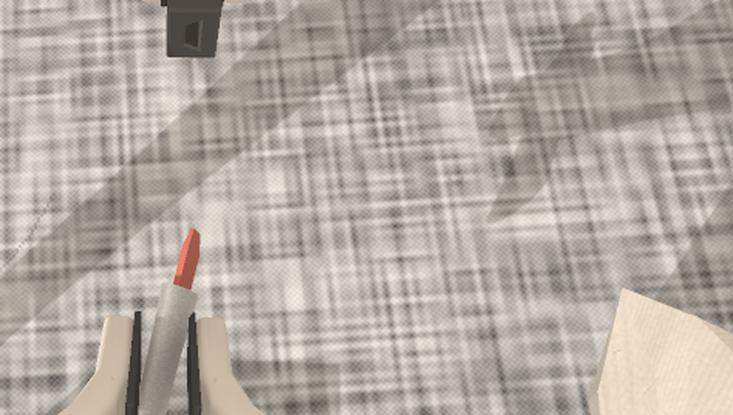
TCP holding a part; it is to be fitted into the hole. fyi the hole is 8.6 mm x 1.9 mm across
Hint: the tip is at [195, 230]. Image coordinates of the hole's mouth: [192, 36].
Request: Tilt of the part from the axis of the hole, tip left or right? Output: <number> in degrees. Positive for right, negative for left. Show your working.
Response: Tip at [195, 230]
20 mm back along its center line: [160, 368]
If it were straight, that would be at [193, 372]
The difference has a component of 33.1 px left
At about 7.21 px/mm, that's 33.1 / 7.21 = 4.6 mm
Its back end leans asin(4.6 / 20) = 13° that way, so its tip points right
=> 13
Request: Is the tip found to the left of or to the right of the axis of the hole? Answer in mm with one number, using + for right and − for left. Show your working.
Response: Tip at [195, 230], hole at [192, 36]
Gap along the axis ≈ 28.4 mm
Pushed straight in, it lands at [197, 40]
Its miss has a component of 5.4 px right
Scale that way ≈ 6.9 px/mm
Offset = 5.4 / 6.9 = 0.8 mm
=> 0.8
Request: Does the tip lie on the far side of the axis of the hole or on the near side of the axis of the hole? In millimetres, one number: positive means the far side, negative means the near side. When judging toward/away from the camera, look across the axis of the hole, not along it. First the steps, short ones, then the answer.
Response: Tip at [195, 230], hole at [192, 36]
Gap along the axis ≈ 28.4 mm
Pushed straight in, it lands at [197, 40]
Its miss has a component of 3.8 px to the far side
Scale that way ≈ 3.17 px/mm
Offset = 3.8 / 3.17 = 1.2 mm
=> 1.2
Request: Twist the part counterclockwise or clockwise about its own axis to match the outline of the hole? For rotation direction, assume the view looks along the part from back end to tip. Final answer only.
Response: Clockwise
